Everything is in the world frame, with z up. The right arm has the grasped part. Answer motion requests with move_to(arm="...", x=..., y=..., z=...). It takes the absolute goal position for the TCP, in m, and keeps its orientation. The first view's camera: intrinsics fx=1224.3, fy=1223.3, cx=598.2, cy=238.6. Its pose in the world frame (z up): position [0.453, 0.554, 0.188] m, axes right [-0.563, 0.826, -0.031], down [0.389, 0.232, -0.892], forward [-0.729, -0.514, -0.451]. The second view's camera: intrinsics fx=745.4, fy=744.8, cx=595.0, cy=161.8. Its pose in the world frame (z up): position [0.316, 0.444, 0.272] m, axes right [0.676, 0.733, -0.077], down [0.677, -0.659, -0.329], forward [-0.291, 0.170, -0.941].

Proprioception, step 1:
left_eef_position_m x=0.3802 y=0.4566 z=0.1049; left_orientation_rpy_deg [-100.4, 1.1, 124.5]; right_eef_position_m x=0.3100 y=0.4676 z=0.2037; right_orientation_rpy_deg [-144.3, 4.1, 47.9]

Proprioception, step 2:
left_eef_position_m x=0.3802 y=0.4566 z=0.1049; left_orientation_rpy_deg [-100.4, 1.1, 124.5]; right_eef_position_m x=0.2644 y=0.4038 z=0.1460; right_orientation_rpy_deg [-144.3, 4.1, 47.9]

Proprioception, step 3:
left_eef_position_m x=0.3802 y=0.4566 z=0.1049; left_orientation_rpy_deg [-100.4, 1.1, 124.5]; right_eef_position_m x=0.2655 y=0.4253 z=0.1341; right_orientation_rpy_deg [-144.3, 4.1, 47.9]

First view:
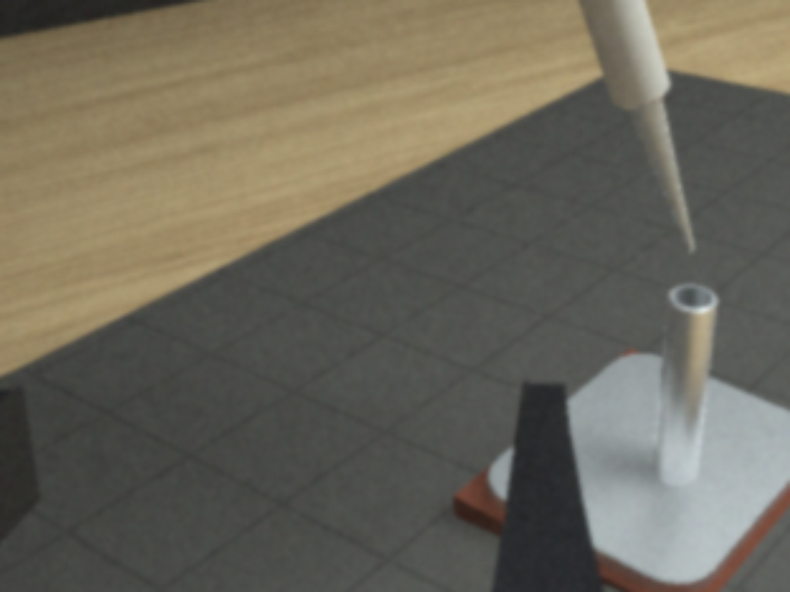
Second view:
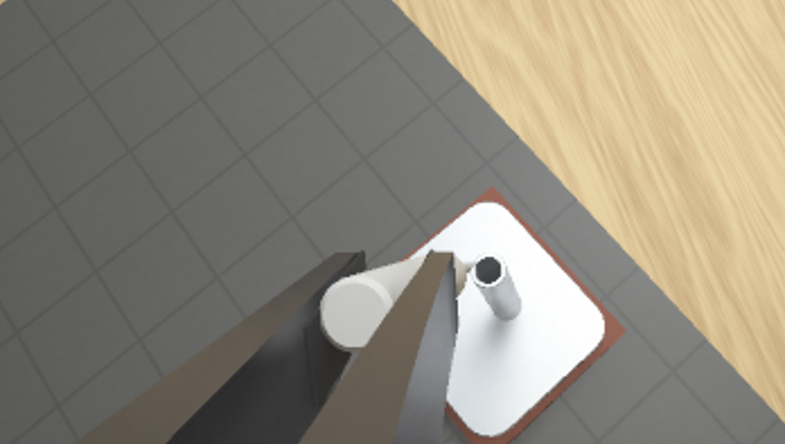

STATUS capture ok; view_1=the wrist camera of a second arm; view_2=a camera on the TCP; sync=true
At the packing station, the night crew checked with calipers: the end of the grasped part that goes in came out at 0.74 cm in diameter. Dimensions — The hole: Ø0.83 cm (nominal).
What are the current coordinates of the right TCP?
x=0.2655 y=0.4253 z=0.1341
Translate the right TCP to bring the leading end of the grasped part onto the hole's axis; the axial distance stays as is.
move_to(arm="right", x=0.2668, y=0.4275, z=0.1339)
